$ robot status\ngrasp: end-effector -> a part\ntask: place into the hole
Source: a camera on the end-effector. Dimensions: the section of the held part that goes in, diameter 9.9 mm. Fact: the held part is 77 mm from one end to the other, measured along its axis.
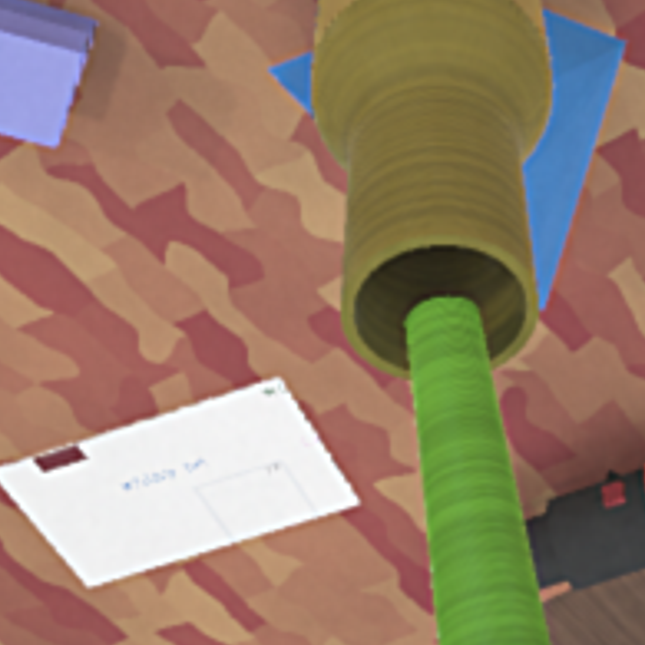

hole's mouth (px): (440, 311)
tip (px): (442, 319)
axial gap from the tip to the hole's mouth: 1.8 mm
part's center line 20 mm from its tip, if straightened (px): (448, 471)

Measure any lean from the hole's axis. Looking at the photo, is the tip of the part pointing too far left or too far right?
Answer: It's pointing too far left.

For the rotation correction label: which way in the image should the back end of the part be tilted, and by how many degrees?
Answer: Left, 6°

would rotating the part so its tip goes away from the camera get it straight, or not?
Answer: yes

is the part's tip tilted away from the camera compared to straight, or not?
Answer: no
